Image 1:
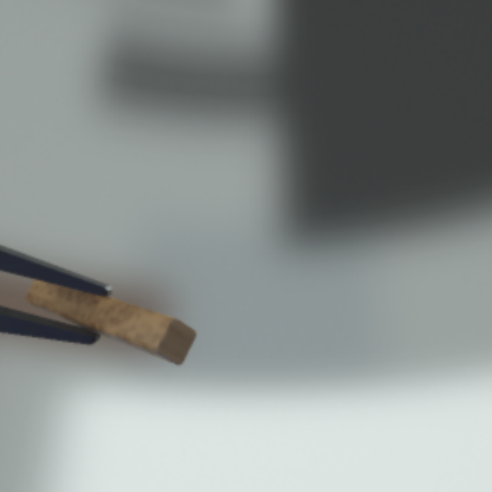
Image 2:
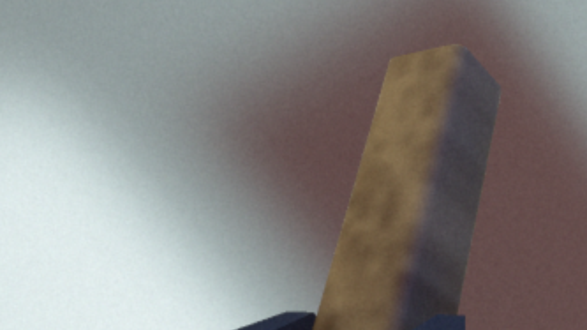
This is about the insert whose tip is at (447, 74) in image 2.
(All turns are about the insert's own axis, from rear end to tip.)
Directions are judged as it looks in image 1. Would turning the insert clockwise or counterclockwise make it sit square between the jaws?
Counterclockwise

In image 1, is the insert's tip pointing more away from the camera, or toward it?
Toward

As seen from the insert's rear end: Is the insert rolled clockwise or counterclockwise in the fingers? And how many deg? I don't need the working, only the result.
Counterclockwise, 18 degrees

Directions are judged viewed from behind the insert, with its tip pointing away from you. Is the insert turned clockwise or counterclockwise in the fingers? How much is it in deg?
Counterclockwise, 18 degrees

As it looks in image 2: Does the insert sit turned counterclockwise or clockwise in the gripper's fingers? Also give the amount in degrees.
Counterclockwise, 18 degrees

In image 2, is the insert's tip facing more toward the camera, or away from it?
Away
